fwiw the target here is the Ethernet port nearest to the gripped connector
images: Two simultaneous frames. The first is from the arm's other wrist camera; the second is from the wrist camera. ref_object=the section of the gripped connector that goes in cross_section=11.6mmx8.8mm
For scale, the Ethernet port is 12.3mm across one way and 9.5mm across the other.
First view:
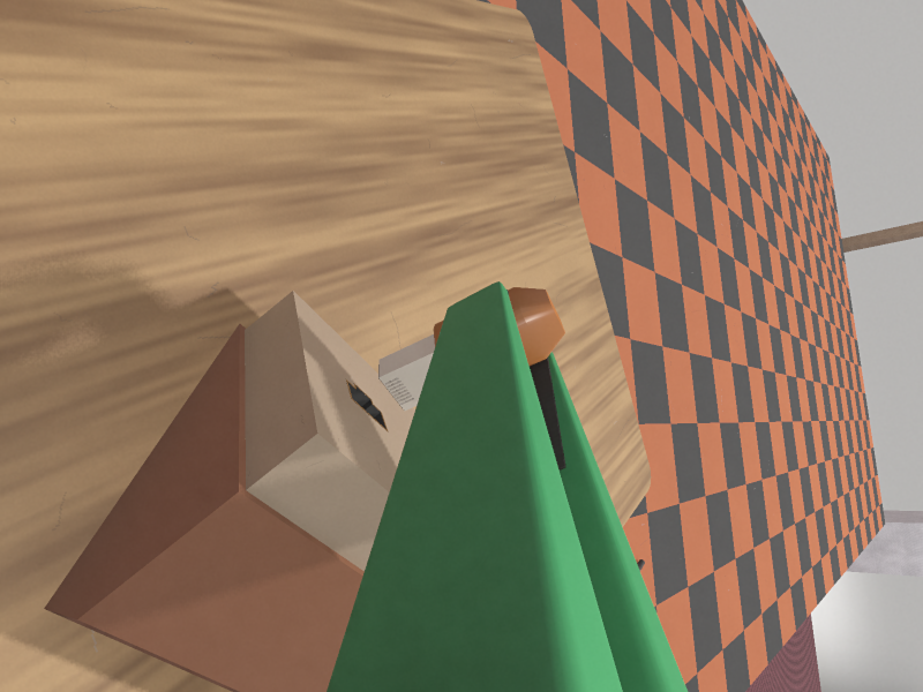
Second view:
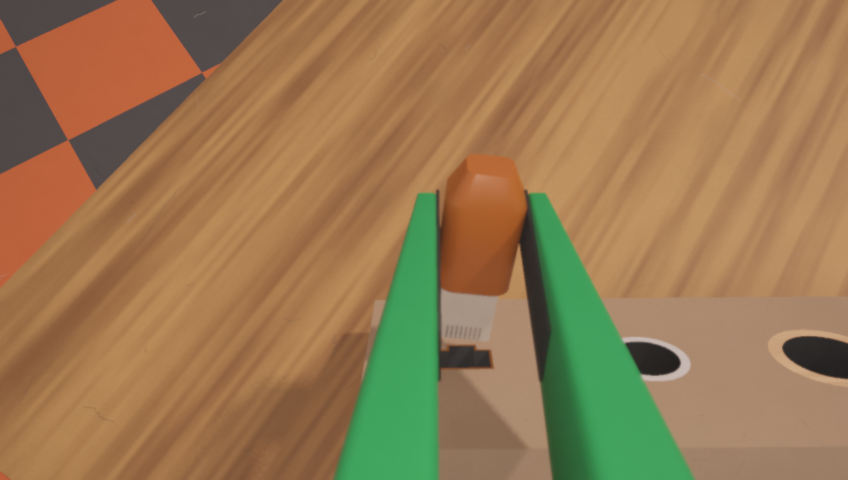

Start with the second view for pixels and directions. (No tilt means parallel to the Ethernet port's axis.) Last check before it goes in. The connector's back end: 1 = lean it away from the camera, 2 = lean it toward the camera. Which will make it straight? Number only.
1
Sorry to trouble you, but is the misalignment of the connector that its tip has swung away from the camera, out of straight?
Yes
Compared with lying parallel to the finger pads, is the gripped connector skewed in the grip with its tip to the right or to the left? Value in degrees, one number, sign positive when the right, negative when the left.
-6
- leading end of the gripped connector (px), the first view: (391, 385)
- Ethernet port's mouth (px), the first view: (367, 405)
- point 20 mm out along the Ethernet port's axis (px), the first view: (434, 352)
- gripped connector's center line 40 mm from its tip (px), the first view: (550, 313)
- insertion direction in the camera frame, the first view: [-0.78, 0.62, 0.08]
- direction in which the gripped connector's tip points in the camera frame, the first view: [-0.89, 0.40, 0.21]
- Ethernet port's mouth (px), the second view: (462, 359)
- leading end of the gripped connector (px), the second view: (461, 329)
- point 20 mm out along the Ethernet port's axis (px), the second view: (462, 277)
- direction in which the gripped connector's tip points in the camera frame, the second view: [-0.11, 0.81, 0.57]
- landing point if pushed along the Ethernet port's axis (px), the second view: (461, 359)
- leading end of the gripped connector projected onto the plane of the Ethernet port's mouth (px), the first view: (366, 405)
